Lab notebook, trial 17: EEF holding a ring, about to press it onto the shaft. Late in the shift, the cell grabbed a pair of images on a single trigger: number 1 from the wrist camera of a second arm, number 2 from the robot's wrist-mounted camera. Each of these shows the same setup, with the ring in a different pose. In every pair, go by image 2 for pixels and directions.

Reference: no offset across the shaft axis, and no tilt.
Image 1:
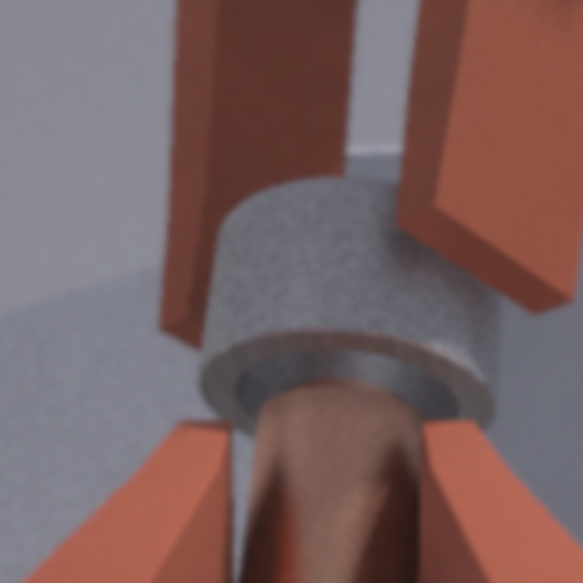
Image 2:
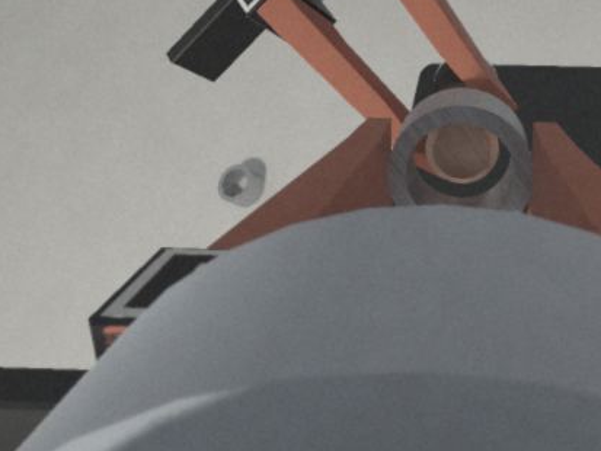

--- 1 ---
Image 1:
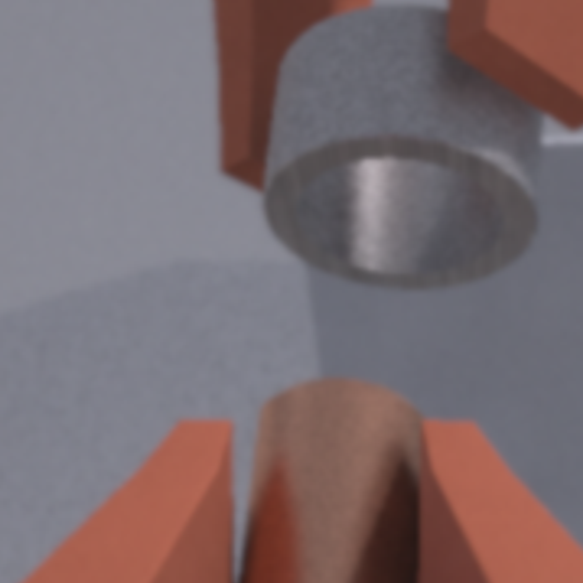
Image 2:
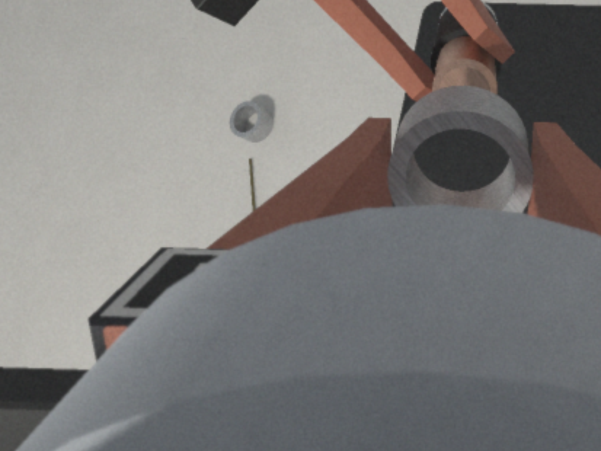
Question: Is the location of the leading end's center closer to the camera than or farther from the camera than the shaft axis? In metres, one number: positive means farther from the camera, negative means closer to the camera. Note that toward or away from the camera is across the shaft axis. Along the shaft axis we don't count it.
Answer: 0.0058

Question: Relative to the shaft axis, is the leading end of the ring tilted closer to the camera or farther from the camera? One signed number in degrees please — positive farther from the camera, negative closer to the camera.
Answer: 0
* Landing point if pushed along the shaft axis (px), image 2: (464, 110)
